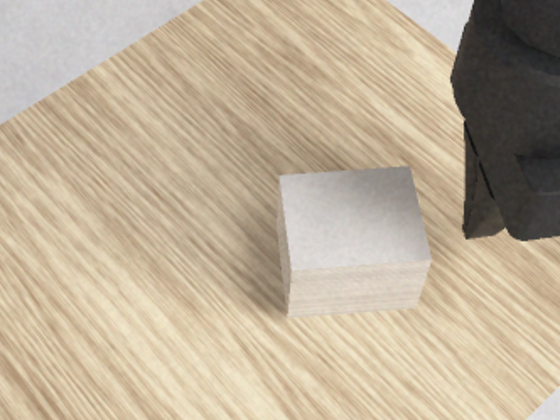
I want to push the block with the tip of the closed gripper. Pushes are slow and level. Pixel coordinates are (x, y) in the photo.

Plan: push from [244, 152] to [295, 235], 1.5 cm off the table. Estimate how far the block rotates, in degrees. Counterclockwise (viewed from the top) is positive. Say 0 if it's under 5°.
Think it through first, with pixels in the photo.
In the photo, it goes mostly down.
The center of mass is at [348, 242]. Projected to the push's height, it's at [346, 254].
The push's line passes left of the center of mass.
Pushing down, left of the center of mass, turns it counterclockwise.
Answer: 23
